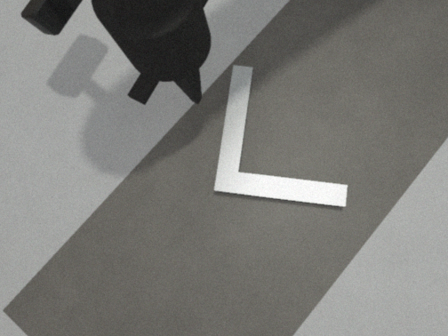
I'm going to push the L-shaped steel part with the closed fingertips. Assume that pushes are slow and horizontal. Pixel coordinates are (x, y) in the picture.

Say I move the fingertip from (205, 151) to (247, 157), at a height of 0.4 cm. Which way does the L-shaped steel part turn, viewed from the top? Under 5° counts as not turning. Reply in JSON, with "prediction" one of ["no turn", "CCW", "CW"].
{"prediction": "no turn"}

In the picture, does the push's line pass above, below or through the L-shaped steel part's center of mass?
Through it

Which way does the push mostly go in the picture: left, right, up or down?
right
